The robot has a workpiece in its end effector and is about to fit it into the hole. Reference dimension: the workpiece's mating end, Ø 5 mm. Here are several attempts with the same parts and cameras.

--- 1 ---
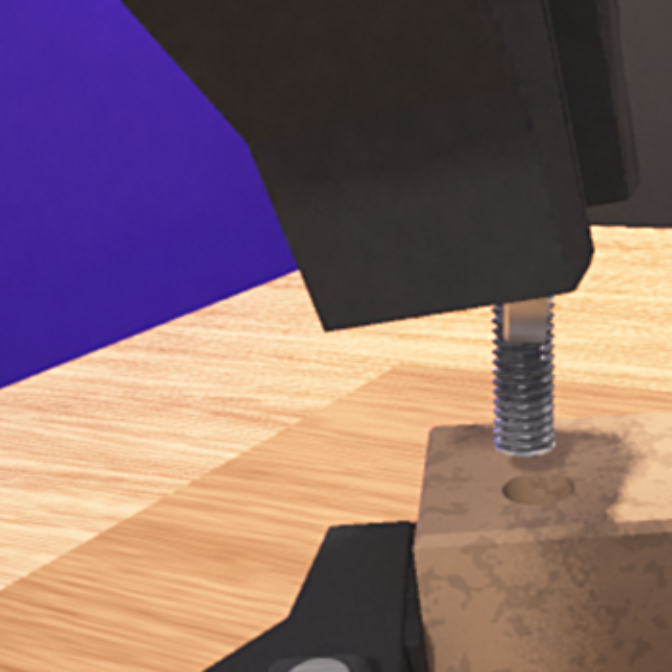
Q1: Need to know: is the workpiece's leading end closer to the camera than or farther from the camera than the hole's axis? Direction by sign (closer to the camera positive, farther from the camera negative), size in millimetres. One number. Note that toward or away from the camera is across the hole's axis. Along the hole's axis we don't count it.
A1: -1
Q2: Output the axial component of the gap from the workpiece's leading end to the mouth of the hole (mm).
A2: 3 mm

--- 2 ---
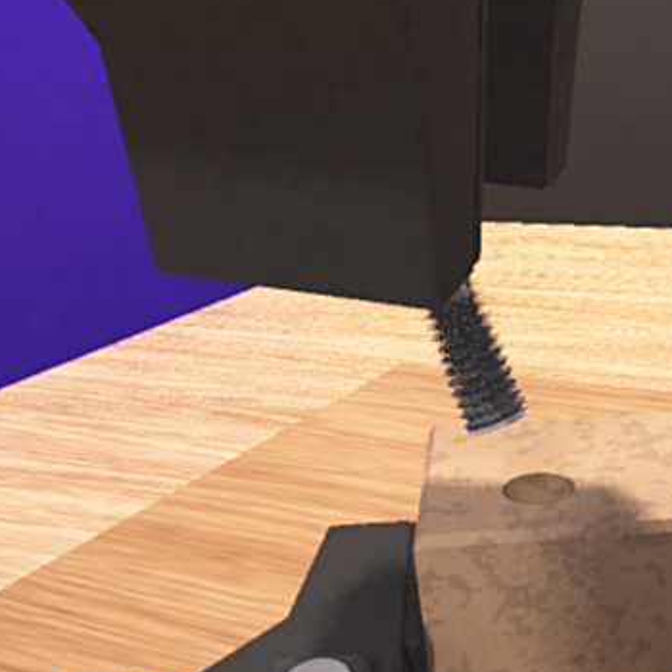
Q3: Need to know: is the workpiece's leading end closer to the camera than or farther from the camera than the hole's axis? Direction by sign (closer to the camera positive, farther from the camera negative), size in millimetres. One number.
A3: 6
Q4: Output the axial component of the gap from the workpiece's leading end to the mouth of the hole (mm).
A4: 8 mm

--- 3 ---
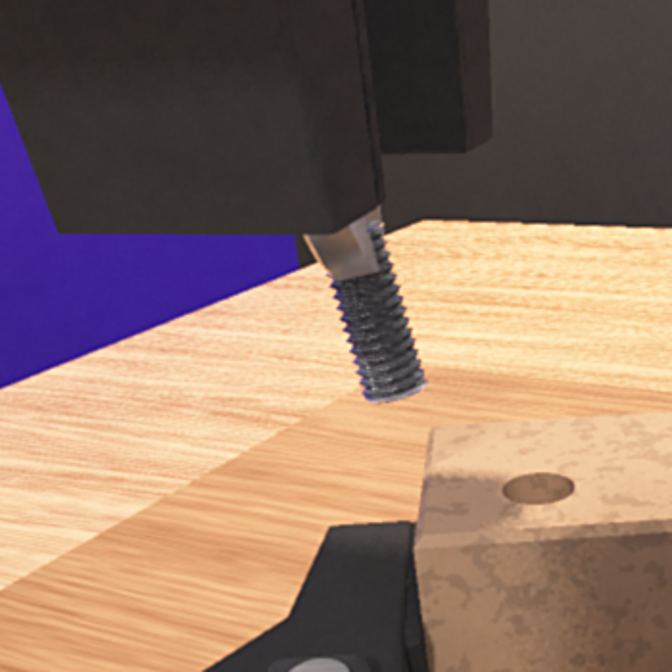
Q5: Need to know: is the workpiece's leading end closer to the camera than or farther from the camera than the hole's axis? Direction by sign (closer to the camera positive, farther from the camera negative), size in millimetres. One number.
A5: 1
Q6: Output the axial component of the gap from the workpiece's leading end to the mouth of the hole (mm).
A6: 9 mm

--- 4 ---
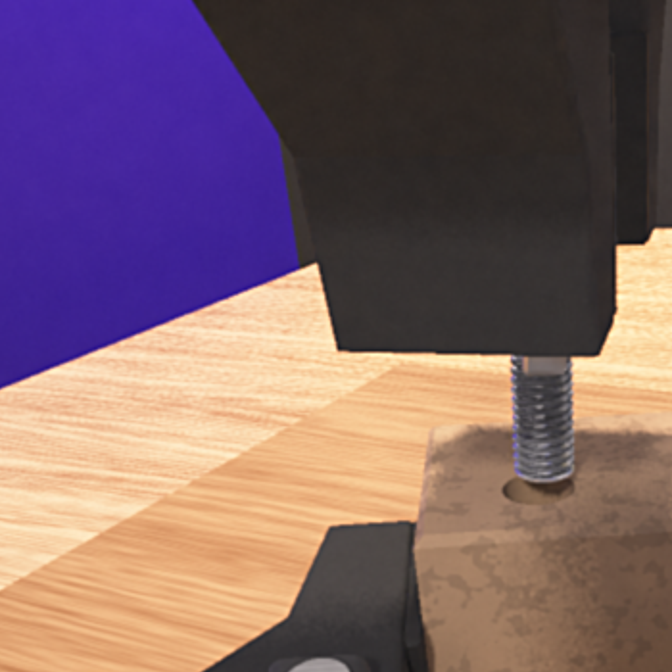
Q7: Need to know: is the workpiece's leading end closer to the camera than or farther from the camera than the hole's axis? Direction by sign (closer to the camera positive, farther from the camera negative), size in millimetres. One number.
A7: -1
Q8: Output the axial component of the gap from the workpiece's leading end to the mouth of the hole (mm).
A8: 1 mm

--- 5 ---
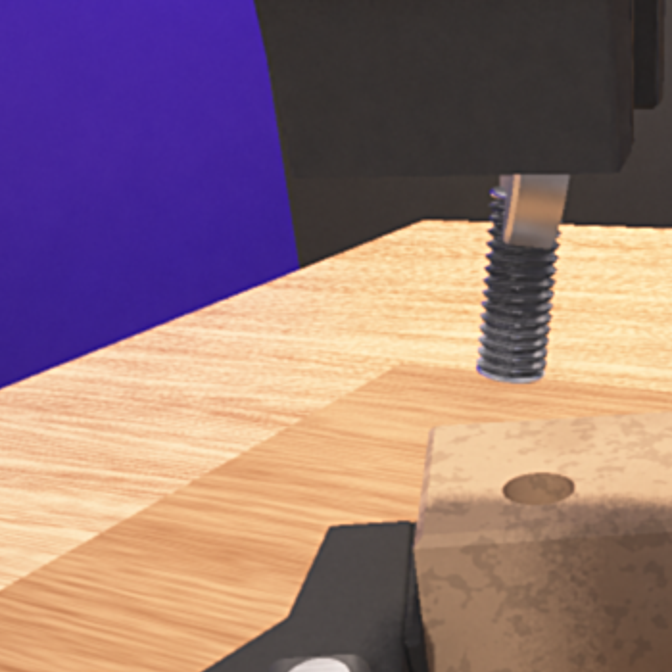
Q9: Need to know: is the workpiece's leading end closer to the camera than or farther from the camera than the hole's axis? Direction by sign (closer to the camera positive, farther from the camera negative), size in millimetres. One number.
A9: 7
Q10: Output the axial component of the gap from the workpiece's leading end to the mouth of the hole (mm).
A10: 12 mm

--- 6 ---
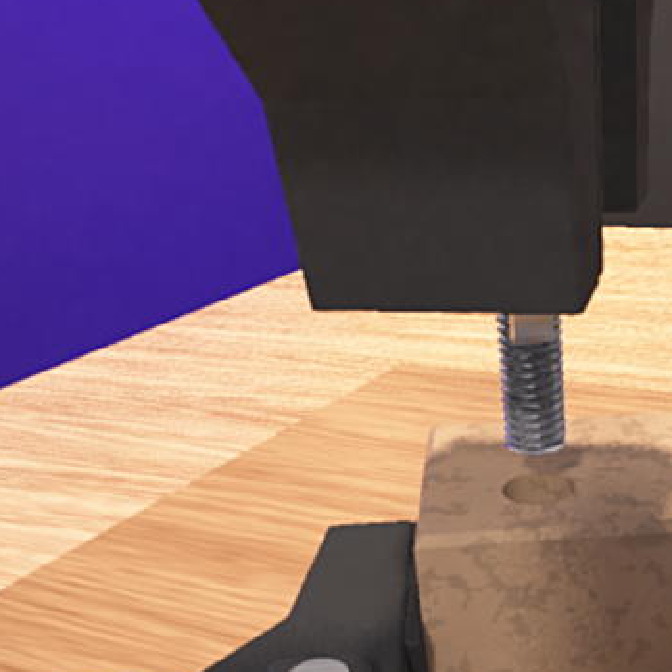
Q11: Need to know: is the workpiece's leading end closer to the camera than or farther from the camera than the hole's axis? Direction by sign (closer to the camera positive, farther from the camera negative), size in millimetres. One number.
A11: 0
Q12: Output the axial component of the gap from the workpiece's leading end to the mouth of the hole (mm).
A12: 4 mm

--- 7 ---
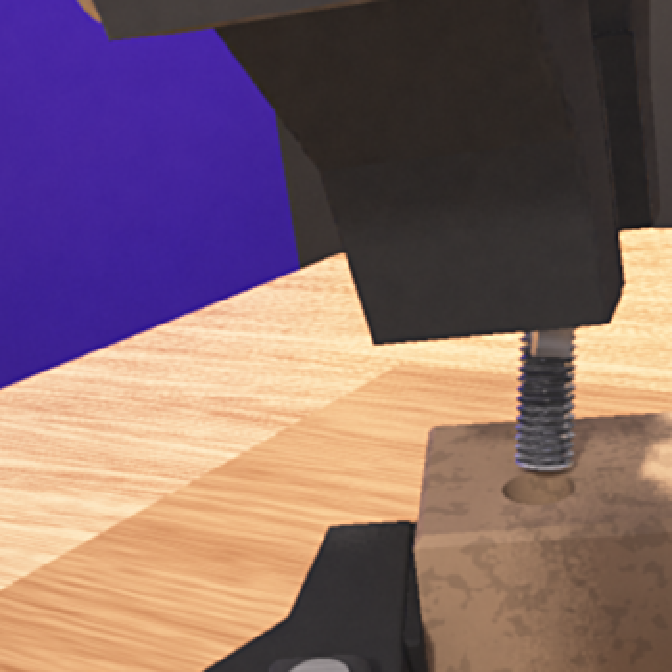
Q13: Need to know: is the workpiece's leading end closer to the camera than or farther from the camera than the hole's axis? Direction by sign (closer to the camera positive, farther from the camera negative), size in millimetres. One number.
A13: -3
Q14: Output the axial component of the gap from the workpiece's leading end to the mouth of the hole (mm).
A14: 1 mm

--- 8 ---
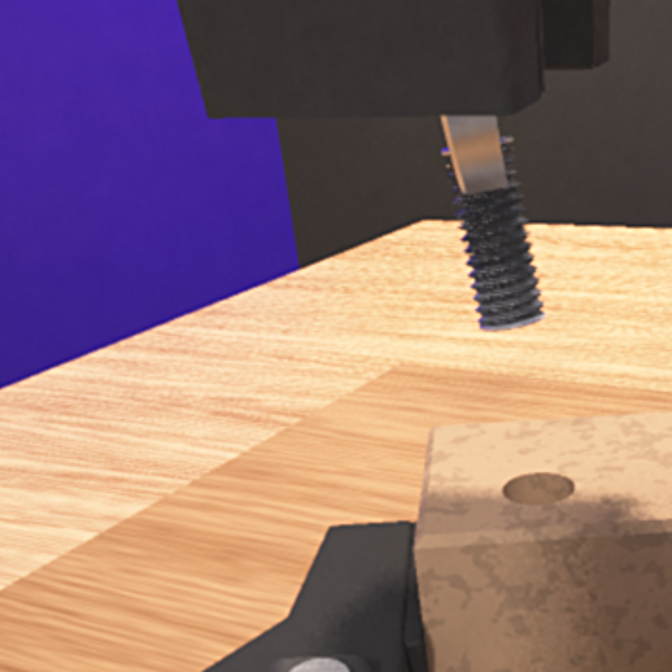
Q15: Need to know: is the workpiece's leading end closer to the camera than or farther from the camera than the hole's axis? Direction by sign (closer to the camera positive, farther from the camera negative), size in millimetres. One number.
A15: 4
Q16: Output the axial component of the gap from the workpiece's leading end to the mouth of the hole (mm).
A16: 15 mm
